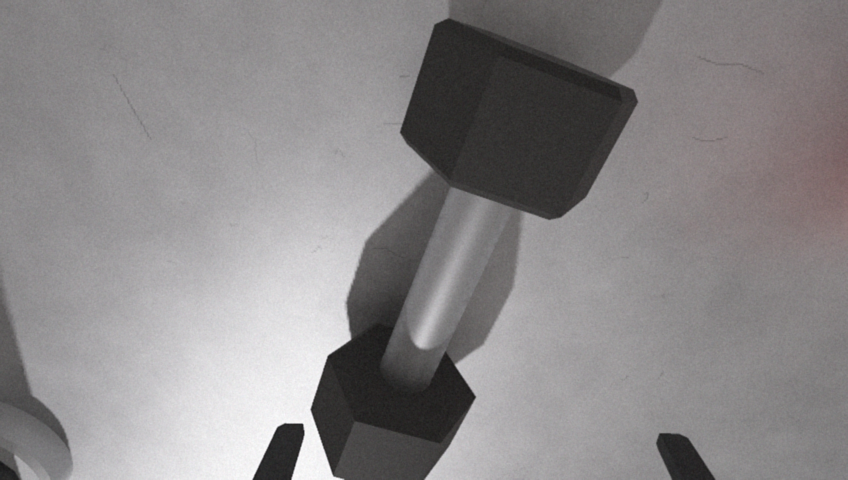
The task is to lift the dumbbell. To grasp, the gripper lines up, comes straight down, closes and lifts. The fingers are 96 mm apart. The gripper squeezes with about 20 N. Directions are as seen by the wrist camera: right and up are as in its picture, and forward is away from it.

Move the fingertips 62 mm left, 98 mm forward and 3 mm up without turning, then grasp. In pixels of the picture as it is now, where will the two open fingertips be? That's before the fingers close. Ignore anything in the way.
(227, 341) and (426, 345)

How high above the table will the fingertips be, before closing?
15 mm

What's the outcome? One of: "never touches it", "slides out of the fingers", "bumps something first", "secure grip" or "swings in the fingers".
bumps something first
